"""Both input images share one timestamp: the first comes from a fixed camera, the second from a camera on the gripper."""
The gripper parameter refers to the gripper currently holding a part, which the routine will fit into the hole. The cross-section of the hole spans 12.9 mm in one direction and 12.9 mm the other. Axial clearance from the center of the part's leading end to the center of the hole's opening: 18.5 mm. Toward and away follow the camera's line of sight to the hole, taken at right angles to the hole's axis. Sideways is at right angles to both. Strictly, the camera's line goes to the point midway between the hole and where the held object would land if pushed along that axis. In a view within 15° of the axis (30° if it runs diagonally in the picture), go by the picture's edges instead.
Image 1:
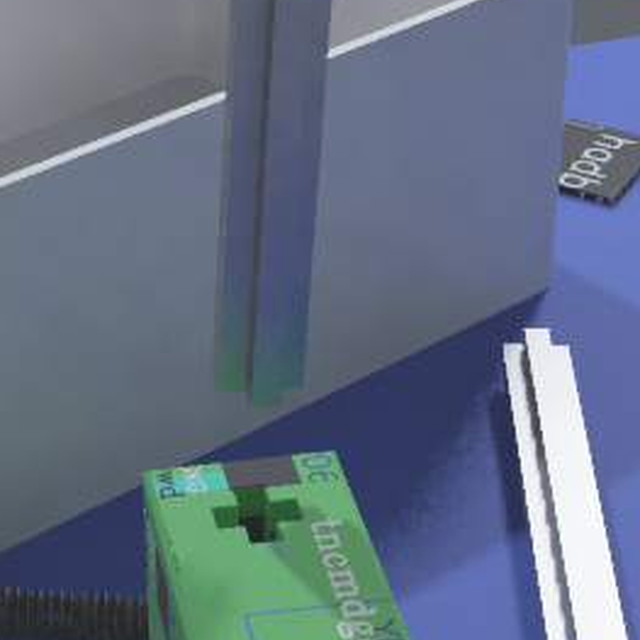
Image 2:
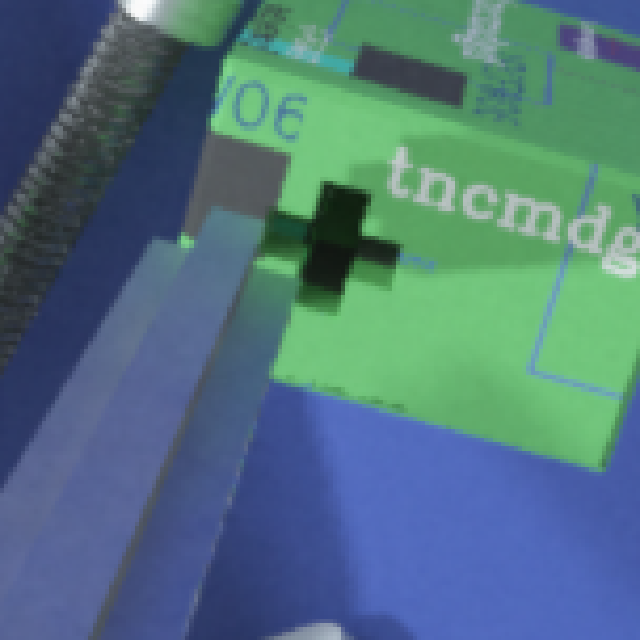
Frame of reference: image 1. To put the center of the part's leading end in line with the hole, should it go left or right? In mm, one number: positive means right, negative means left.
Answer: -0.1

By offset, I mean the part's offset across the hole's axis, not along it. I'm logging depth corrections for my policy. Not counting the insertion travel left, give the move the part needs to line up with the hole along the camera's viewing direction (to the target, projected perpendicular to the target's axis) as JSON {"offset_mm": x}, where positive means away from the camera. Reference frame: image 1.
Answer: {"offset_mm": -7.8}

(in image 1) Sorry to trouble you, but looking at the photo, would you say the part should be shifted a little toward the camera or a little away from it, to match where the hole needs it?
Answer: toward

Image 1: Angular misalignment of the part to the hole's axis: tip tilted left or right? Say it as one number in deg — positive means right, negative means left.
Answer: -3.2

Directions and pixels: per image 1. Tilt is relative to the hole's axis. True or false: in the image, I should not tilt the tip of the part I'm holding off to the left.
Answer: True

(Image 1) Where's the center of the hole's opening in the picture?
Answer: (257, 513)

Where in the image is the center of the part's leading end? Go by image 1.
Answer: (257, 381)

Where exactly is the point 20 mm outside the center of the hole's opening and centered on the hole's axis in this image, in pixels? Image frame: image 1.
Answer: (256, 404)

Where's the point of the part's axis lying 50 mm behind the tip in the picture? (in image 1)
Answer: (275, 83)

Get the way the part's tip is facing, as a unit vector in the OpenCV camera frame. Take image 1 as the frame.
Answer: [0.03, 0.88, 0.48]

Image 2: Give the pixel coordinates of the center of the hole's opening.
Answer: (330, 249)

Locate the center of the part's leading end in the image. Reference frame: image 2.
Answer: (221, 283)

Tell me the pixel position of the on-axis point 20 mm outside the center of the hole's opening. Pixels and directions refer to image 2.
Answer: (301, 332)

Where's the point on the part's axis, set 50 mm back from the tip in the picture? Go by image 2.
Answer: (97, 553)

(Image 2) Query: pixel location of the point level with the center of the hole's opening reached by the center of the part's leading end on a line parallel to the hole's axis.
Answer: (256, 210)

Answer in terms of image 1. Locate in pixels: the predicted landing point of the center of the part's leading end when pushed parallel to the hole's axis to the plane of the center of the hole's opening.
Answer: (257, 480)
